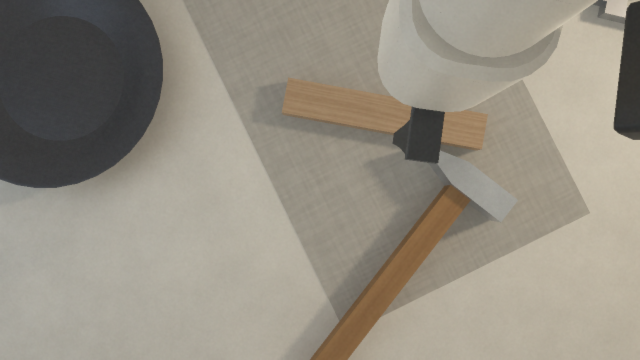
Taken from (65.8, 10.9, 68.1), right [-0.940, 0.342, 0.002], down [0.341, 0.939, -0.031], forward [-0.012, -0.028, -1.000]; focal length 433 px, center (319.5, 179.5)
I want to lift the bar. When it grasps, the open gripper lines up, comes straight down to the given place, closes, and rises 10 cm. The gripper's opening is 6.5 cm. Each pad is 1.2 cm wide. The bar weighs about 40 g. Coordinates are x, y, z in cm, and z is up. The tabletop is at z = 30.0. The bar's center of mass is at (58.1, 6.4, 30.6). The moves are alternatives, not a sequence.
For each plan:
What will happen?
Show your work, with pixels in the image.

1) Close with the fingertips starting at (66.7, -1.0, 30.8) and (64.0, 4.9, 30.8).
Open fingertips: (262, 67) and (315, 120)
Their height above the table: 0.8 cm
Way in: a finger hits the bar at (320, 116).
Answer: A finger hits the bar on the way in.

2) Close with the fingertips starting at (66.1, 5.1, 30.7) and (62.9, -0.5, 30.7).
Open fingertips: (292, 131) and (305, 58)
Their height above the table: 0.7 cm
Way in: clear.
The fingers overlap it by 0.6 cm from their tips.
Width at the pads: 3.0 cm
Once gripped, the pads press on it head-on.
Weight: about 40 g
Center of mass: (383, 114), 7.6 cm horizontally from the middle of where it's gripped
The pads can hold that.
Answer: It's held firmly, and lifts cleanly.

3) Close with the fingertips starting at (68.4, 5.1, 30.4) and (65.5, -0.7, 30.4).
Open fingertips: (268, 140) and (277, 67)
Their height above the table: 0.4 cm
Way in: clear.
Between the pads: nothing. They close 0.4 cm to the side of it.
Answer: The fingers miss it, and close on air.

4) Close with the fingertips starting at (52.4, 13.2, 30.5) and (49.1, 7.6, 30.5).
Open fingertips: (472, 165) and (484, 92)
Their height above the table: 0.5 cm
Way in: a finger hits the hammer at (473, 165).
Answer: A finger hits the hammer on the way in.

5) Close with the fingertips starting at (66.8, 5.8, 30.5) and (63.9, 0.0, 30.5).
Open fingertips: (287, 142) and (296, 68)
Their height above the table: 0.5 cm
Way in: clear.
The fingers overlap it by 0.7 cm from their tips.
Width at the pads: 3.0 cm
Once gripped, the pads press on it head-on.
Weight: about 40 g
Center of mass: (383, 114), 8.1 cm horizontally from the middle of where it's gripped
The pads can hold that.
Answer: It's held firmly, and lifts cleanly.
